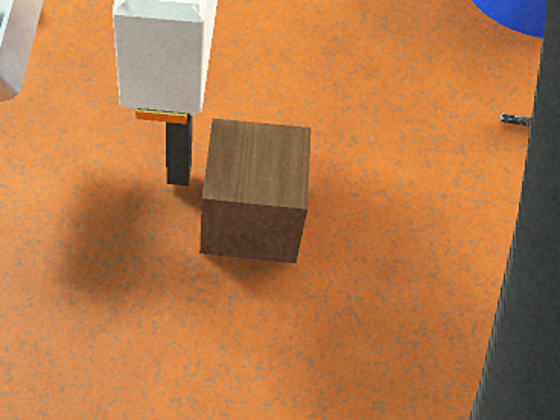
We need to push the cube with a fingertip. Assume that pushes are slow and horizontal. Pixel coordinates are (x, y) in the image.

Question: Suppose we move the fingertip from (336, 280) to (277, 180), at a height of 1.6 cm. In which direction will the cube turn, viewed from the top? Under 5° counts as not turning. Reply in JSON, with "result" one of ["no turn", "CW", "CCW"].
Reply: {"result": "CCW"}
